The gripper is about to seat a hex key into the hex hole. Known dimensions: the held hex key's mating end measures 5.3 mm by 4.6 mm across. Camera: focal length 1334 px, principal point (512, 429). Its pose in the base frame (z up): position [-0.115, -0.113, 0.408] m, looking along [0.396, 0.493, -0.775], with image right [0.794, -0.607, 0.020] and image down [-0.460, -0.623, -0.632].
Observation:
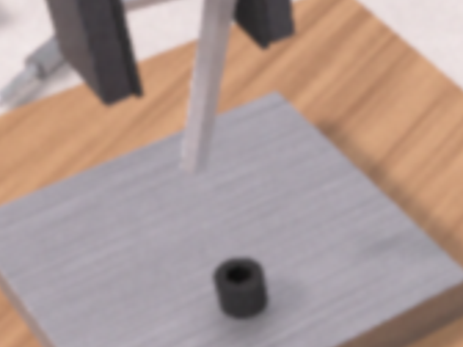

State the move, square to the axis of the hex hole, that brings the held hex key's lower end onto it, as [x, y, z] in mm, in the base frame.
[-0.1, -10.9, 0.0]
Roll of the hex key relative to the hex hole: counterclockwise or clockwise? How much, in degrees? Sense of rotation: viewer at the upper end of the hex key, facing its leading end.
Hard to tell from this view: somewhere between 17° clockwise and 17° counterclockwise. A closer look or another angle would help.
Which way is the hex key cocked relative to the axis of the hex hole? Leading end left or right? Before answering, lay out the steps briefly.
Leading end at (193, 164)
30 mm back along its center line: (210, 57)
If it were straight, that would be at (164, 22)
The difference has a component of 38.5 px right
At about 6.18 px/mm, that's 38.5 / 6.18 = 6.2 mm
Its upper end leans asin(6.2 / 30) = 12° that way, so its leading end points left
Answer: left
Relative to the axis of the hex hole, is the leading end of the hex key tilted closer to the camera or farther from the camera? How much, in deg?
farther, 17°
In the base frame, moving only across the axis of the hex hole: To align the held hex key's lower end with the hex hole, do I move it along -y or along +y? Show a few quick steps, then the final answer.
Move right ≈ 4.0 mm, along [0.93, -0.37, 0.00]
Move farther from the camera ≈ -10.2 mm, along [0.37, 0.93, 0.00]
y: 4.0 × -0.37 + -10.2 × 0.93 = -11.0 mm
Answer: -y
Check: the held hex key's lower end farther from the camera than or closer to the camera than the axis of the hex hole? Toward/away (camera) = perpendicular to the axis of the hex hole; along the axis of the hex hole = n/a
farther
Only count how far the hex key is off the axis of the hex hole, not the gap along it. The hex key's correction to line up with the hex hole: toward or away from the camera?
Toward
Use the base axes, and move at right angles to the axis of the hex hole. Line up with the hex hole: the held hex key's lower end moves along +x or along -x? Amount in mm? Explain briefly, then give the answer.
Move right ≈ 4.0 mm, along [0.93, -0.37, 0.00]
Move farther from the camera ≈ -10.2 mm, along [0.37, 0.93, 0.00]
x: 4.0 × 0.93 + -10.2 × 0.37 = -0.1 mm
Answer: -x, 0.1 mm
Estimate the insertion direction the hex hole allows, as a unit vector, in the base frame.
[0.00, 0.00, -1.00]
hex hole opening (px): (238, 274)
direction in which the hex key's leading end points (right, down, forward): [-0.30, 0.41, 0.86]
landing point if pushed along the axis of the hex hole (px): (210, 242)
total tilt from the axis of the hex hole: 21°
